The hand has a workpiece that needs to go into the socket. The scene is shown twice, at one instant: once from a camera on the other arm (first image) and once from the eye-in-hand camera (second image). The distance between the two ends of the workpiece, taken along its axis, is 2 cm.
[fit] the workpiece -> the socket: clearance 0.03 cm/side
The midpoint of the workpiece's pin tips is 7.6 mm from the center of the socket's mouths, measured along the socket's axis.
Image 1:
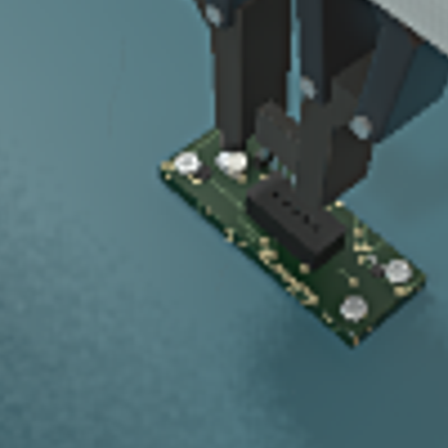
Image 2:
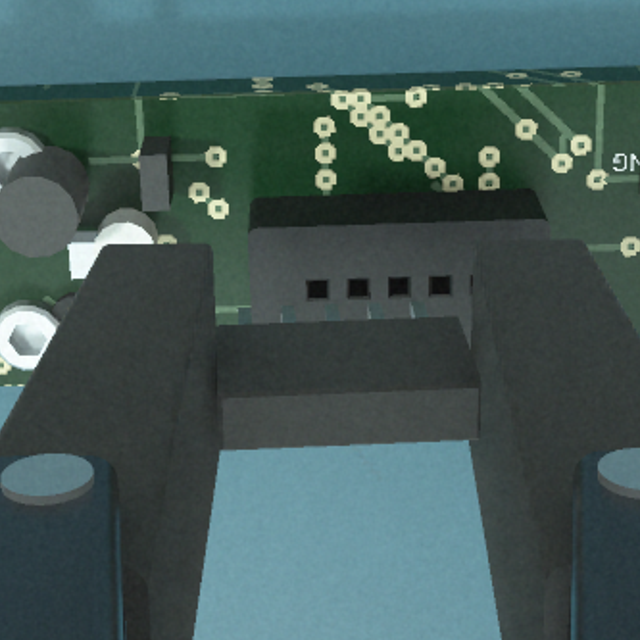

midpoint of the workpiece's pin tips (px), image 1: (284,175)
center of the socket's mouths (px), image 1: (296,210)
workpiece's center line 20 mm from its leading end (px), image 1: (291,126)
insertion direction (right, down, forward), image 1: [-0.02, 0.49, 0.87]
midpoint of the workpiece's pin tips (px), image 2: (330,310)
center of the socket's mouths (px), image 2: (399,287)
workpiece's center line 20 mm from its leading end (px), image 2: (350,417)
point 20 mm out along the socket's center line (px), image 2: (415,384)
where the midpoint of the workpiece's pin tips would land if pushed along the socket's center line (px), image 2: (328,276)
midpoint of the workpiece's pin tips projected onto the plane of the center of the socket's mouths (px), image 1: (282,193)
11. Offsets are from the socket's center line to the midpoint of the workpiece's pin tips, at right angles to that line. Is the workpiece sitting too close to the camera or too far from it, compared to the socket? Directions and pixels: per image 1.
Too far
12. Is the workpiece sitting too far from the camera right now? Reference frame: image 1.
Yes
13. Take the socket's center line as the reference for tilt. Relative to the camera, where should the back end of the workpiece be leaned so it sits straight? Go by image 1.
Away from the camera
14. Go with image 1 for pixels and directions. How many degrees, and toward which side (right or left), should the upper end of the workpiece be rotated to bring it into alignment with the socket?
2° to the left
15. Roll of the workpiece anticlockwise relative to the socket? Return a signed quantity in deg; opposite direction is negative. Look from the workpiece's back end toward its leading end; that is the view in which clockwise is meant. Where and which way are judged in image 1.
-1
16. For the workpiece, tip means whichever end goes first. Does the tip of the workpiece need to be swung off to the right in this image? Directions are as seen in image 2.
Yes.
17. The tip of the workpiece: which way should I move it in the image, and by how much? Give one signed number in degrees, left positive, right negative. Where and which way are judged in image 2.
-3°
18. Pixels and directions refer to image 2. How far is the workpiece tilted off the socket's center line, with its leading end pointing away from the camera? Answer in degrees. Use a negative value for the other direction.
-1
